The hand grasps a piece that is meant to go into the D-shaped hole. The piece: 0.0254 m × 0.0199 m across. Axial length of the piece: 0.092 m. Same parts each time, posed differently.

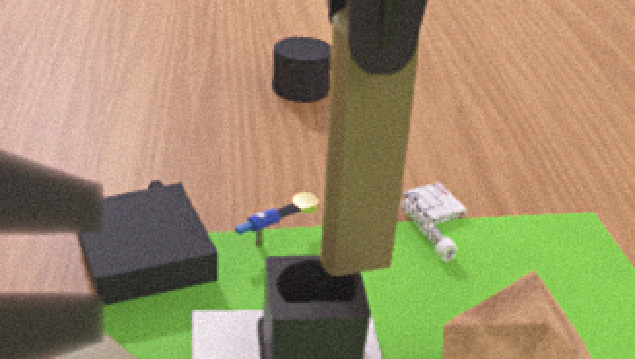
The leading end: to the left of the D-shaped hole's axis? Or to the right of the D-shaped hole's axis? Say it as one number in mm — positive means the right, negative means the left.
13
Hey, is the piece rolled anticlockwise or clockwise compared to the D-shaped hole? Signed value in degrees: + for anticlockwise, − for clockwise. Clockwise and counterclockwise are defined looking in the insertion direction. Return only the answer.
8
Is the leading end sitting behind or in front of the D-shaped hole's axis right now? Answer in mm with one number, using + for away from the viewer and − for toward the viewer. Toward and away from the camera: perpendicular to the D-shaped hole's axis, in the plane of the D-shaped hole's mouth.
15
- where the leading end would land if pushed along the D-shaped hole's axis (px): [355, 262]

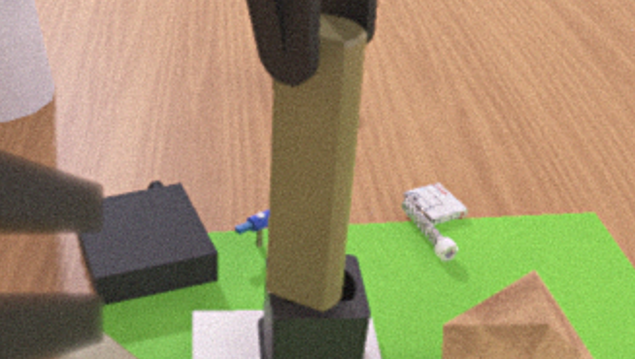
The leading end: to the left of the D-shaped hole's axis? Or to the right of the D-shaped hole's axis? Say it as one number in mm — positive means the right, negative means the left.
-4
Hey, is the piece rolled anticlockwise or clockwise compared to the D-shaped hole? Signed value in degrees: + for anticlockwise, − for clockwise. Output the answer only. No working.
-32
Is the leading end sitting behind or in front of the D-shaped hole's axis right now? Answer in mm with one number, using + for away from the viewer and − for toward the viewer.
-5
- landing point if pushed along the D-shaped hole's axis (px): [303, 293]

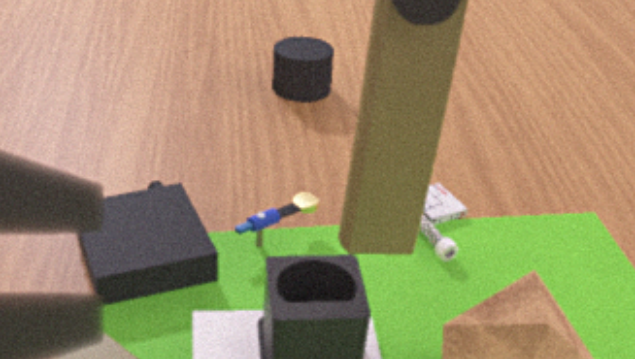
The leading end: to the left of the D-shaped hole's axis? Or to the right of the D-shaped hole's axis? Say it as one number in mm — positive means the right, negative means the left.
18
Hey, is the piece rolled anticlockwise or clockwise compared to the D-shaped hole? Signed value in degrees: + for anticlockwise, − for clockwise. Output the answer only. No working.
0
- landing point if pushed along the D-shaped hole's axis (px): [369, 290]

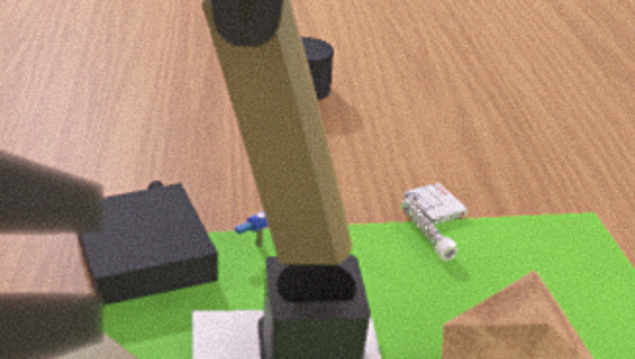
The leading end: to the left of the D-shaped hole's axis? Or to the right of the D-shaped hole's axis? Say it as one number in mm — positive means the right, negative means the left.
-1
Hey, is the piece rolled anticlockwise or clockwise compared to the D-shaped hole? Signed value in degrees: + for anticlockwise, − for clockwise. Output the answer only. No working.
-25
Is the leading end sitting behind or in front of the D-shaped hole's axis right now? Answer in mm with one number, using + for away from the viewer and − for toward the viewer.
3
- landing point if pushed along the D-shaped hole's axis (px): [314, 279]

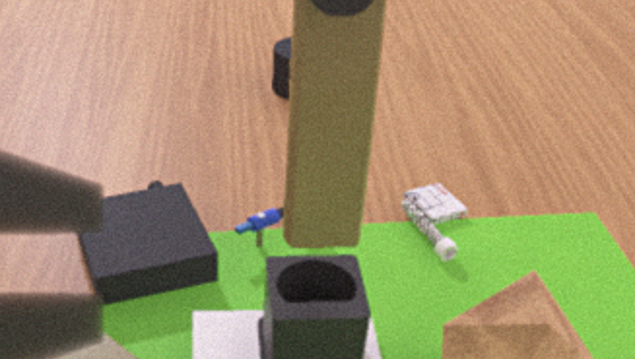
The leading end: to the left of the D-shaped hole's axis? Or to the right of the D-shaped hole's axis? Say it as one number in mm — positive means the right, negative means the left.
0
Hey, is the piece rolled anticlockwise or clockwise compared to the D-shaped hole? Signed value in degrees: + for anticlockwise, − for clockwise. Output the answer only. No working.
0
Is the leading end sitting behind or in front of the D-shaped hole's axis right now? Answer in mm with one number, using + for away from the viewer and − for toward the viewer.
0
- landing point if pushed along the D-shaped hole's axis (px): [316, 285]

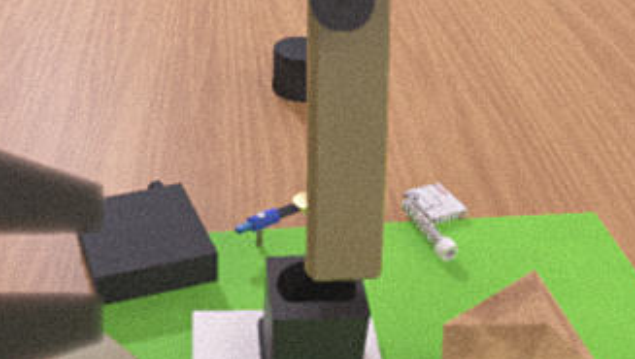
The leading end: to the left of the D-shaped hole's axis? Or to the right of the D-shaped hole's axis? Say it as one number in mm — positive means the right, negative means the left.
8
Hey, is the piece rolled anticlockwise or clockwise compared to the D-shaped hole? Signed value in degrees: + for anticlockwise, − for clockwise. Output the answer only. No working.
0
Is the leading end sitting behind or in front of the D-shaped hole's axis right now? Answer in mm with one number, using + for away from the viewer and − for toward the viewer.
-2
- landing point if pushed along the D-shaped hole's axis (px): [341, 293]

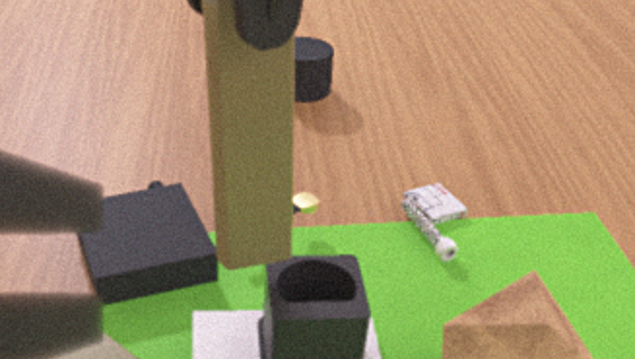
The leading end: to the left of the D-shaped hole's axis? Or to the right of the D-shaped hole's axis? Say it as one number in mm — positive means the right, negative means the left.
-22
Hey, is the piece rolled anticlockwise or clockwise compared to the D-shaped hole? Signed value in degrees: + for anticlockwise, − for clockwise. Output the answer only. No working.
12
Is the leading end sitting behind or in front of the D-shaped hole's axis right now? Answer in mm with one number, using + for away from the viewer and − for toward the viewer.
3
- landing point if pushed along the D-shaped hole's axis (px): [253, 276]

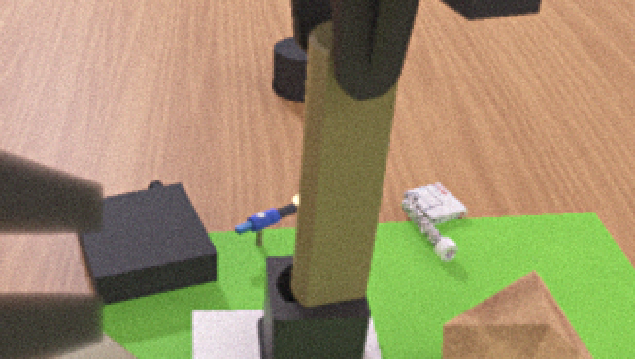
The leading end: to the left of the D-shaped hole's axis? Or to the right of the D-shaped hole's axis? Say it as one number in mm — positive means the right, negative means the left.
4
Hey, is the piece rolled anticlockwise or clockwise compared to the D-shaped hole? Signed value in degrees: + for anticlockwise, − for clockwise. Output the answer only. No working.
11
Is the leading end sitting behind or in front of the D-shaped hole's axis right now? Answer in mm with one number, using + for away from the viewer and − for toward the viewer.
-3
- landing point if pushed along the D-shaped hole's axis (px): [328, 293]
